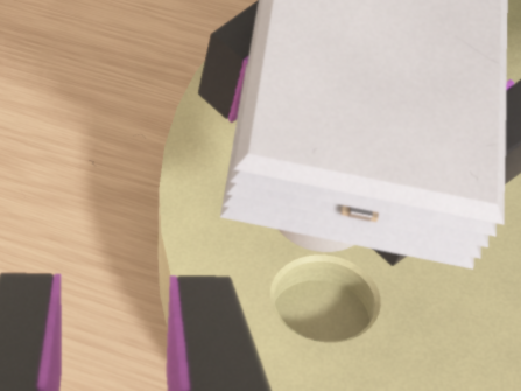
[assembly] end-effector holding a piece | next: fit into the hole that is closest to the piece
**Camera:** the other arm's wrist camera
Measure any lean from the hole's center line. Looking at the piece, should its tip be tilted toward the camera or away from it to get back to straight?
toward
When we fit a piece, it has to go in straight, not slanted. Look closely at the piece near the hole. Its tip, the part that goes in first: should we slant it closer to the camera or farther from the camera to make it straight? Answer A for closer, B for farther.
A
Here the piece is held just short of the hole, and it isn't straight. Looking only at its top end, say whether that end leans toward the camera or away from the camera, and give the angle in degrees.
Toward the camera, 5°
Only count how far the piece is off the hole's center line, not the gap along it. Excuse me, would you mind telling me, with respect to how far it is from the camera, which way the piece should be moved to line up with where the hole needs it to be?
Farther from the camera
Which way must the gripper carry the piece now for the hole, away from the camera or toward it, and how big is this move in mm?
Away from the camera, 5 mm.
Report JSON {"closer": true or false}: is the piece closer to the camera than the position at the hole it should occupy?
{"closer": true}
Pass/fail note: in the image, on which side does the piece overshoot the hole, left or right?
Left
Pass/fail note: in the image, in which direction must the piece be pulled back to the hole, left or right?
Right
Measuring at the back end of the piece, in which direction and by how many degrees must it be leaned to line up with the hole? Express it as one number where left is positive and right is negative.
+7°
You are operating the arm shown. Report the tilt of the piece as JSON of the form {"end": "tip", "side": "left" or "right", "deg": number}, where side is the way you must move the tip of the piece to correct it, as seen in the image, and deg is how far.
{"end": "tip", "side": "right", "deg": 7}
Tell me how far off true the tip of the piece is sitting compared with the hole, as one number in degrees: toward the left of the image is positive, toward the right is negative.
7°
